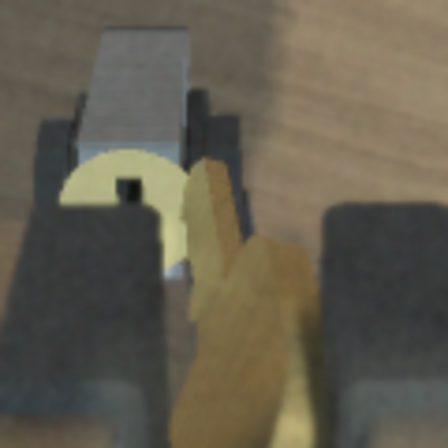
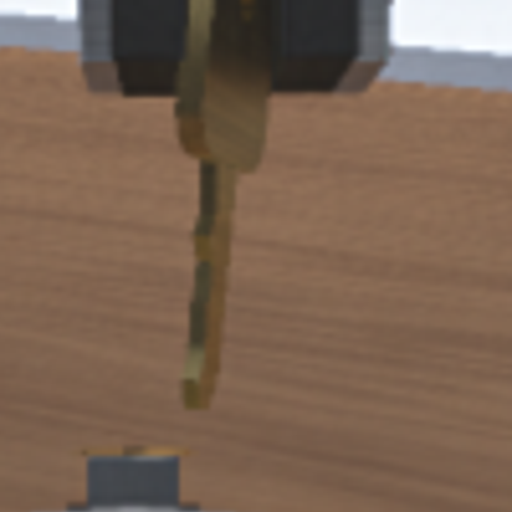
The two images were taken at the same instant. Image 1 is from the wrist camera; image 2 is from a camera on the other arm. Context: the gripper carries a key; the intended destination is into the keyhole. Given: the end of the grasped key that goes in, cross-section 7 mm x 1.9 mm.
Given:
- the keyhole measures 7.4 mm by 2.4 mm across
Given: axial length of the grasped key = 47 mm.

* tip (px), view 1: (198, 181)
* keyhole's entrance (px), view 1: (130, 214)
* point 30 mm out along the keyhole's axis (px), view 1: (102, 418)
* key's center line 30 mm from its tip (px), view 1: (229, 377)
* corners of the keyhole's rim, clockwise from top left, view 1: (115, 177), (142, 177), (145, 249), (119, 249)
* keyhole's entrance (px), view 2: (134, 451)
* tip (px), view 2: (195, 409)
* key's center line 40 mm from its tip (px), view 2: (231, 26)
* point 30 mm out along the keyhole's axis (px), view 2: (134, 153)
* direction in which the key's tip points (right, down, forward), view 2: [-0.10, 1.00, -0.03]
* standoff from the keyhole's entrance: 4.0 mm
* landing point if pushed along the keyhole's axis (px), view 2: (195, 448)
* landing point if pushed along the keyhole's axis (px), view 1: (199, 159)
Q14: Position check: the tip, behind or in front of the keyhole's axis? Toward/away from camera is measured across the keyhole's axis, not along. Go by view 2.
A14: behind
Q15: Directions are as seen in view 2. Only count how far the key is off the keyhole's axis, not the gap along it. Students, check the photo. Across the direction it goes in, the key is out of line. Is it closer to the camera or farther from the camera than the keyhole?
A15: Farther
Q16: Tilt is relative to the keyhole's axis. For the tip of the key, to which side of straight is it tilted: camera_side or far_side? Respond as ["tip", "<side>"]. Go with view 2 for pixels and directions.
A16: ["tip", "camera_side"]
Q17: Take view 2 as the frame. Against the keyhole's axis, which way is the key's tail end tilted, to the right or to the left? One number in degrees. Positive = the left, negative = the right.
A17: -5
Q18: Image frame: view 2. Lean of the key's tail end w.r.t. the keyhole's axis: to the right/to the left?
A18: right
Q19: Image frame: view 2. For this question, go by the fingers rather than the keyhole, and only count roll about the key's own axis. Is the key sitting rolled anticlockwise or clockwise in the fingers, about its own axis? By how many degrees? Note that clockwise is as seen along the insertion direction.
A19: clockwise, 20 degrees
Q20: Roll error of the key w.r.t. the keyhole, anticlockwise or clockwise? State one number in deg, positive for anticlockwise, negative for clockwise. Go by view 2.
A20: -20
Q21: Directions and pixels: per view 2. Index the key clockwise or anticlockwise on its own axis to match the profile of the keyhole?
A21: anticlockwise
